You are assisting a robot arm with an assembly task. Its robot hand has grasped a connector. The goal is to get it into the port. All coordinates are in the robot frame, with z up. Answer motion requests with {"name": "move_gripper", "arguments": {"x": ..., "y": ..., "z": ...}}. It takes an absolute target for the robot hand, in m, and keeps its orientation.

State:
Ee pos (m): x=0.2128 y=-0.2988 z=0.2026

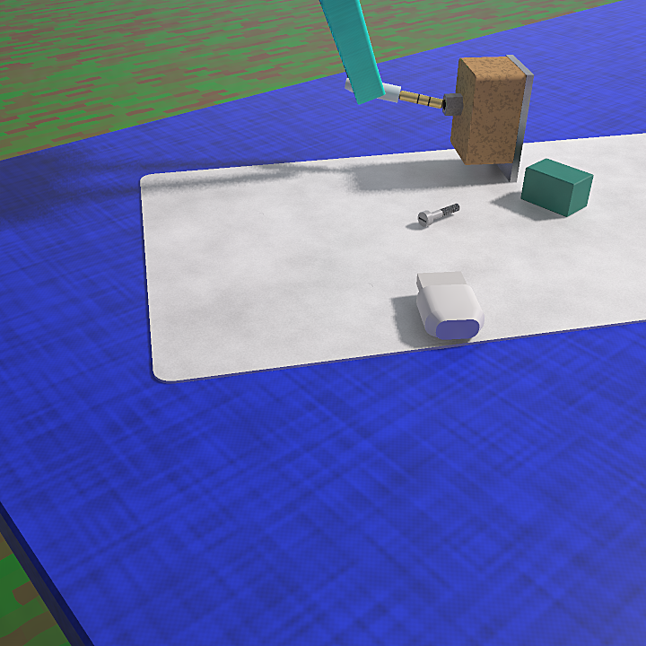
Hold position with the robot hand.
{"name": "move_gripper", "arguments": {"x": 0.2128, "y": -0.2988, "z": 0.2026}}
